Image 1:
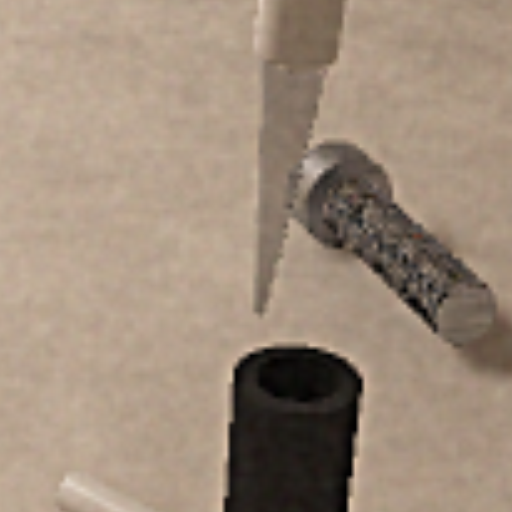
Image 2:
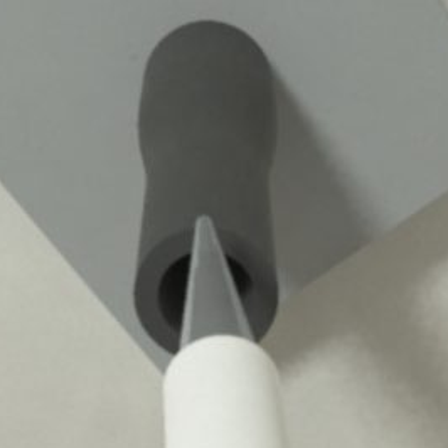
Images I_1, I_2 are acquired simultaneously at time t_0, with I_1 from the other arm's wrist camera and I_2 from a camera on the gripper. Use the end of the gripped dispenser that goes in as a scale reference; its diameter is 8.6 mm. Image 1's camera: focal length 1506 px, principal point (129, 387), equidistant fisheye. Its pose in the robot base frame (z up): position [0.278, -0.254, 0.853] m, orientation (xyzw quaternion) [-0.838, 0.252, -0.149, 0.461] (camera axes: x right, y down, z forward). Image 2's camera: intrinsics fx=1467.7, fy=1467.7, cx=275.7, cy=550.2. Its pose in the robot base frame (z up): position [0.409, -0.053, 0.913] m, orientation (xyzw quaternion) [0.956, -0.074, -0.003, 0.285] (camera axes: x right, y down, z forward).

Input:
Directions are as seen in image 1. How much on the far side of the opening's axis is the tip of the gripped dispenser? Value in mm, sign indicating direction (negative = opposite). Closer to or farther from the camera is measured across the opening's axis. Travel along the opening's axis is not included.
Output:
+9.4

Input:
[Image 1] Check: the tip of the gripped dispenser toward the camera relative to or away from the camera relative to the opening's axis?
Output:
Away

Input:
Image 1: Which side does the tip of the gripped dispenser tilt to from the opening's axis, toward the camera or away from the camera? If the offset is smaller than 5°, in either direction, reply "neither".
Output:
neither
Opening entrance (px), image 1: (297, 378)
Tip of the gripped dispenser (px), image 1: (259, 311)
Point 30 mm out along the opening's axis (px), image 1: (315, 176)
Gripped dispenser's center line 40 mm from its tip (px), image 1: (296, 43)
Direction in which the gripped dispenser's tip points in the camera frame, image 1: [-0.08, 0.83, 0.55]
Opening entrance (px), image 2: (206, 296)
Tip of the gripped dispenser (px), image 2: (204, 222)
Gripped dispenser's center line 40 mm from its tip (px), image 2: (222, 394)
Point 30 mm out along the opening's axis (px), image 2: (205, 411)
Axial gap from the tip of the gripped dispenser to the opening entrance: 4.6 mm
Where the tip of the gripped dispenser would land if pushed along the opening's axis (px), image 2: (204, 208)
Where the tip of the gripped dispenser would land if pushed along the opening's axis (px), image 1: (257, 340)
